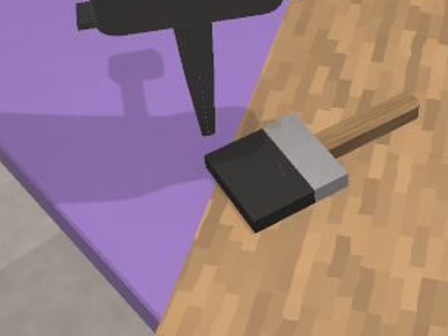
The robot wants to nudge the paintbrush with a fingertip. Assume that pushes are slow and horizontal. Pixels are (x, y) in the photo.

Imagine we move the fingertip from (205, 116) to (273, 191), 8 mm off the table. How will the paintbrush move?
It slides, and turns counterclockwise by about 30° (seen from above).
